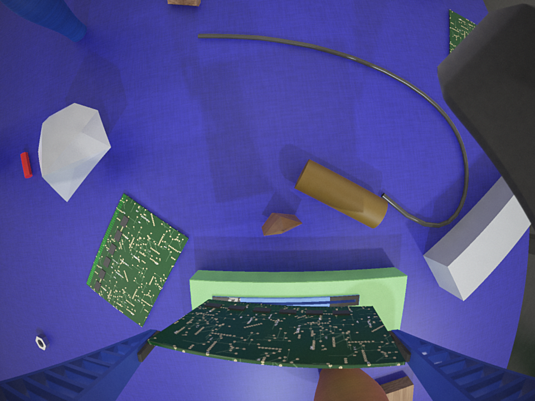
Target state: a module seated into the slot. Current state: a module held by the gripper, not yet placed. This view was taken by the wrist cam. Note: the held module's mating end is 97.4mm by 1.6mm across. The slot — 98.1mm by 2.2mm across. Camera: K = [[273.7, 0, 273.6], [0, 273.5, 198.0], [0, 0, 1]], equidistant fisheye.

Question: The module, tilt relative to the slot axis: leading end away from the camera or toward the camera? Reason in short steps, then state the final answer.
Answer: Leading end at [288, 306]
50 mm back along its center line: [274, 343]
If it were straight, that would be at [294, 355]
The difference has a component of 12.3 px toward the camera
At about 1.95 px/mm, that's 12.3 / 1.95 = 6.3 mm
Its rear end leans asin(6.3 / 50) = 7° that way, so its leading end points away from the camera
Final answer: Away
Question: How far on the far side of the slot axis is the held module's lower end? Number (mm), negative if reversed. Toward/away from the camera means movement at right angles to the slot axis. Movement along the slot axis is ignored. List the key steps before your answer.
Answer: Leading end at [288, 306], slot at [286, 303]
Gap along the axis ≈ 29.5 mm
Pushed straight in, it lands at [286, 288]
Its miss has a component of 15.0 px toward the camera
Scale that way ≈ 1.32 px/mm
Offset = 15.0 / 1.32 = 11.4 mm
Final answer: -11.4
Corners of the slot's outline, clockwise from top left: [218, 300], [353, 299], [352, 302], [219, 303]
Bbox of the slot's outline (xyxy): [218, 299, 353, 303]
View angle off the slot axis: 24°
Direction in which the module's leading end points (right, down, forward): [0.16, 0.07, 0.98]
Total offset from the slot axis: 11.3 mm
